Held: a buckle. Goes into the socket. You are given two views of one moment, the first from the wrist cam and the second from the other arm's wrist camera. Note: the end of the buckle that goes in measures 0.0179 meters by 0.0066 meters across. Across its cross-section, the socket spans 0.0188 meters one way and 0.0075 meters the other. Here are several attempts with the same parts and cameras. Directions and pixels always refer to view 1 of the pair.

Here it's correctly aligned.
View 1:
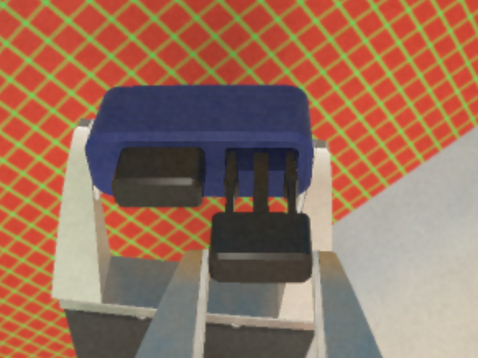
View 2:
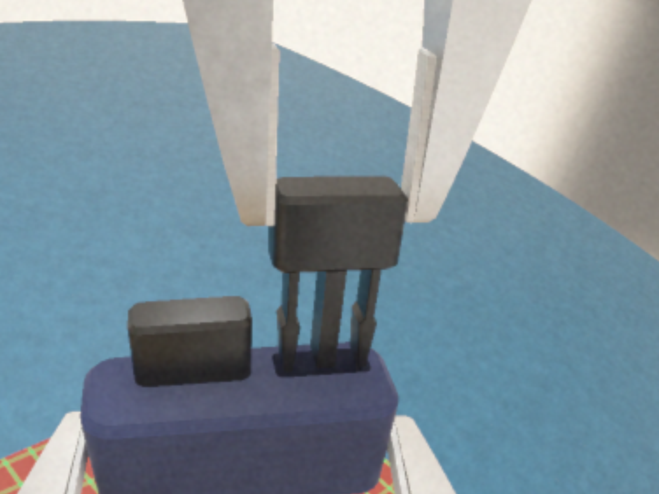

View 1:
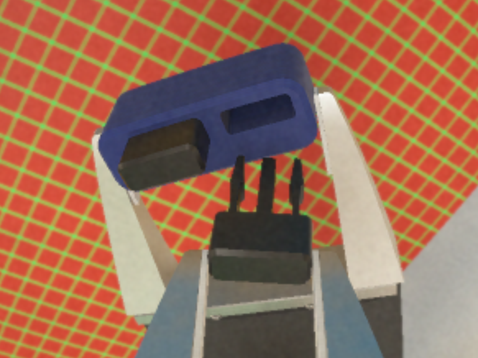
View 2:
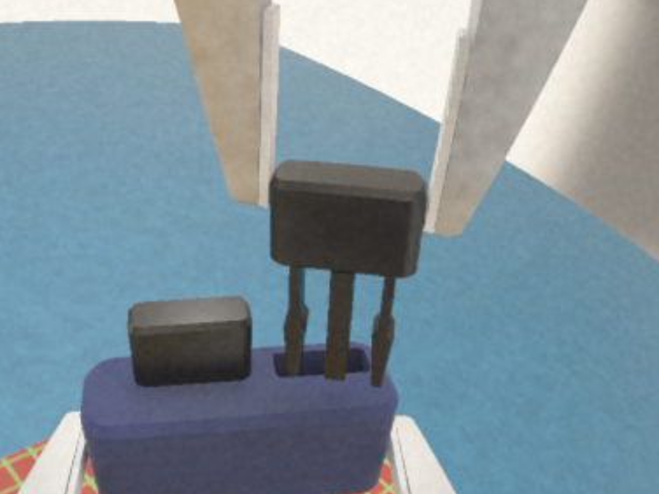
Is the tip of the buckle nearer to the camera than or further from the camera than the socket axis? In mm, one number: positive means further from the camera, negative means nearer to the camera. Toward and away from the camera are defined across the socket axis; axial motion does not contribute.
11
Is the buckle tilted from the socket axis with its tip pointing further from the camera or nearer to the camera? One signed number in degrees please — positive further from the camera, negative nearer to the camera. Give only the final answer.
-1
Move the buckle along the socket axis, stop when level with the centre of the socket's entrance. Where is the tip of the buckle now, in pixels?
[269, 149]
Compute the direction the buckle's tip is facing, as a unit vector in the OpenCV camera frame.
[0.08, -0.67, 0.74]

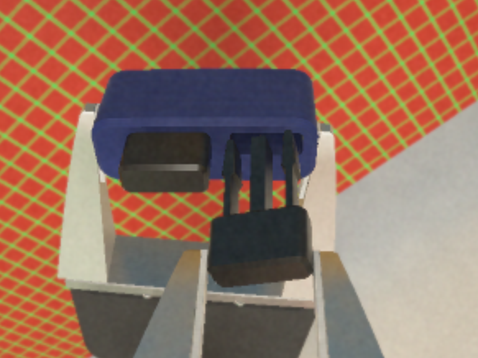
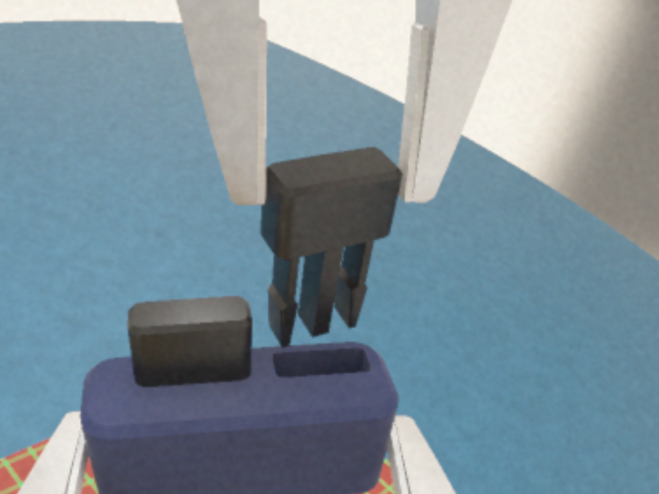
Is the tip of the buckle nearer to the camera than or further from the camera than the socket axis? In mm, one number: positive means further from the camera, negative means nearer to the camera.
-5
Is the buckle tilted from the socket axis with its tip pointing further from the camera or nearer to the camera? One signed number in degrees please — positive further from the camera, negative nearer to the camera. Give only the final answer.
-9
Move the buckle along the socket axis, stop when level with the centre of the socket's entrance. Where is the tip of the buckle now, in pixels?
[261, 129]
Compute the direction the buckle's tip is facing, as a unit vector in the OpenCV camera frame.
[0.02, -0.85, 0.53]
